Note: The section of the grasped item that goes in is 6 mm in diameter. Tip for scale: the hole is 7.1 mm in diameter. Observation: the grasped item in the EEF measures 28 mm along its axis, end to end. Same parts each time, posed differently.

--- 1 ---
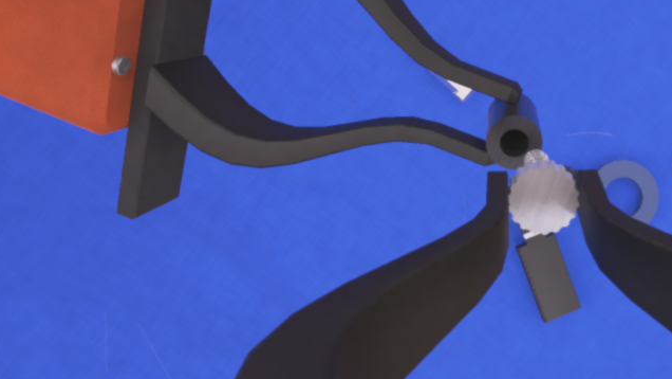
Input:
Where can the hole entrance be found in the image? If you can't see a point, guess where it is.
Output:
(514, 143)
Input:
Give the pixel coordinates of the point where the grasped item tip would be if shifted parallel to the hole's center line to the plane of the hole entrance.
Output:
(535, 158)

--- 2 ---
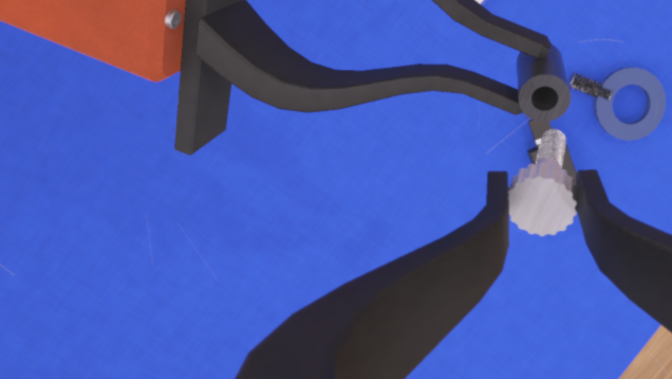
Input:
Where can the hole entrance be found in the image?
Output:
(544, 98)
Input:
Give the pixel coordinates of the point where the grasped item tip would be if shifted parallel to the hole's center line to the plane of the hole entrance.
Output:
(548, 102)

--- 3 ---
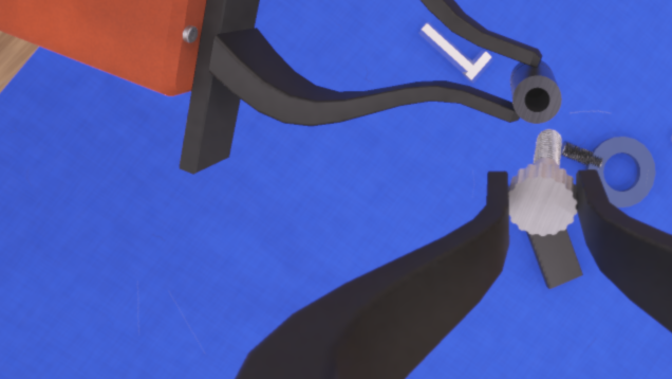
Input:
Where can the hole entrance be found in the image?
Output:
(537, 100)
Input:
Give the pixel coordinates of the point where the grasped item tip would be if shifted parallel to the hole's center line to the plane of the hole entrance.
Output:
(540, 106)

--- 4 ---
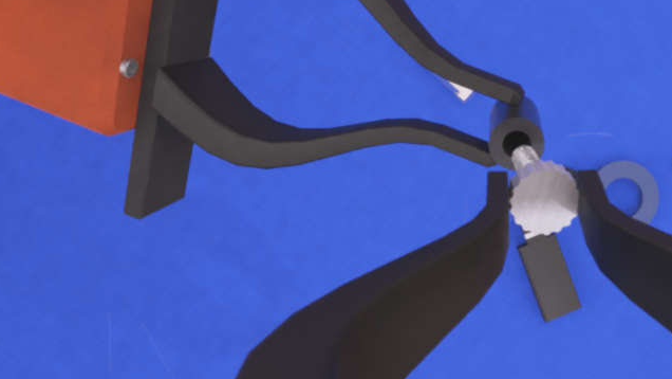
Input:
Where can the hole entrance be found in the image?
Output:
(516, 144)
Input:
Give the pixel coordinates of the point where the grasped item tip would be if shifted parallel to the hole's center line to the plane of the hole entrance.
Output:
(523, 151)

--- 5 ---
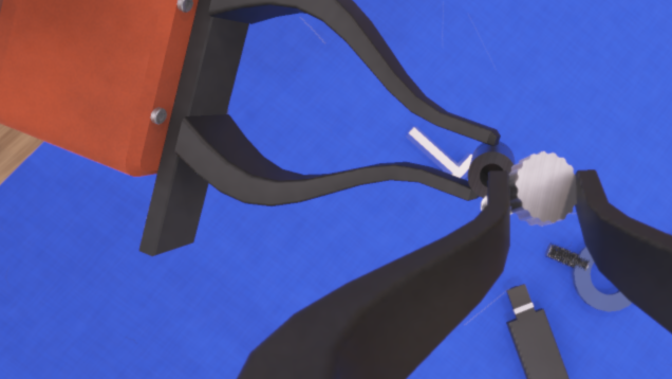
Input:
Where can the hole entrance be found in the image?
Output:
(492, 176)
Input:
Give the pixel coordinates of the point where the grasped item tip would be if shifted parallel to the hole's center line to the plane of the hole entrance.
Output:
(492, 183)

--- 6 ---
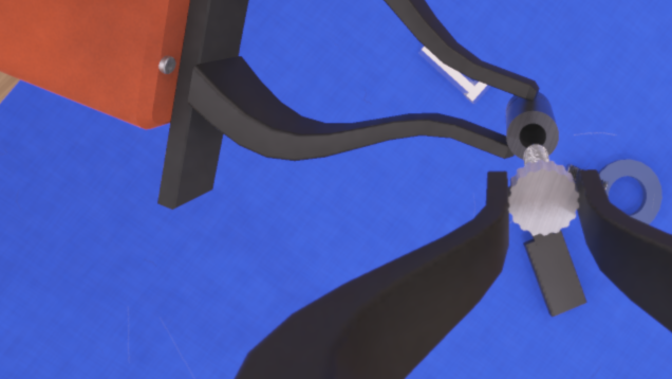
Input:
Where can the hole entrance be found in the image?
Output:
(532, 136)
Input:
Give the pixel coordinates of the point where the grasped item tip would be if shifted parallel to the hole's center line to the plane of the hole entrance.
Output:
(532, 137)

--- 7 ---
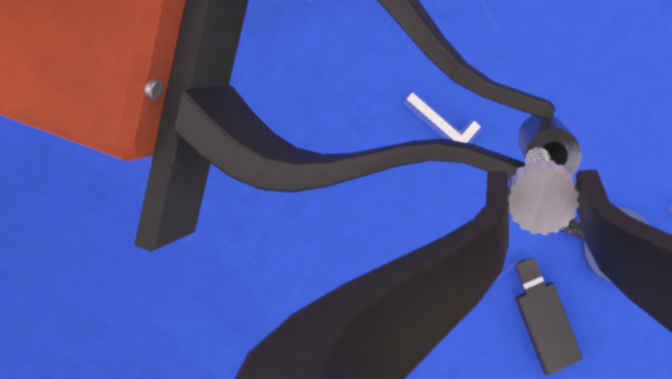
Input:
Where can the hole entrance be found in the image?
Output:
(553, 155)
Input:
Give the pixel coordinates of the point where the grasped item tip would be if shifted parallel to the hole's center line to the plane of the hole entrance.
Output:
(536, 156)

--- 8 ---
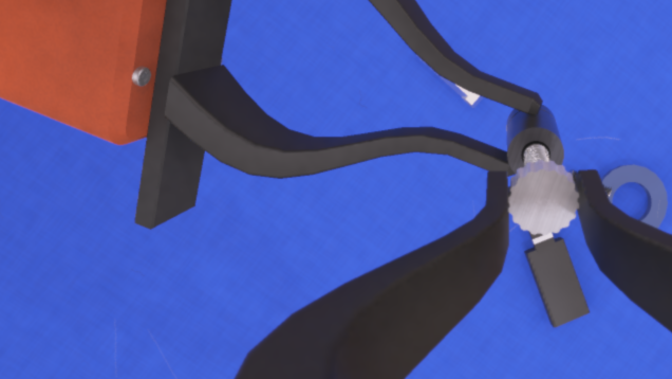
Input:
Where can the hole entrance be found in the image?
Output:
(535, 154)
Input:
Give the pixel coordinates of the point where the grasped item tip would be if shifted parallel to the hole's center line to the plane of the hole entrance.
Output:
(535, 154)
